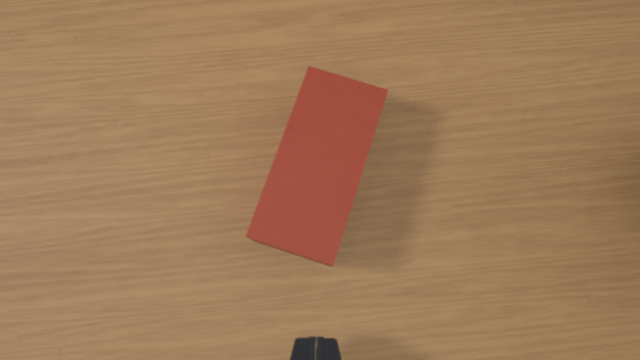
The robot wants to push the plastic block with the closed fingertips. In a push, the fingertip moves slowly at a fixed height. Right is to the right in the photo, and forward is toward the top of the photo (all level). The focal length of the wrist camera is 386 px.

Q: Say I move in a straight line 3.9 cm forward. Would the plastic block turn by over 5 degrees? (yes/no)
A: no

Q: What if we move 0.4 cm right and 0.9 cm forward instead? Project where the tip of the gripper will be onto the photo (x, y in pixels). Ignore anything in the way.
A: (328, 319)
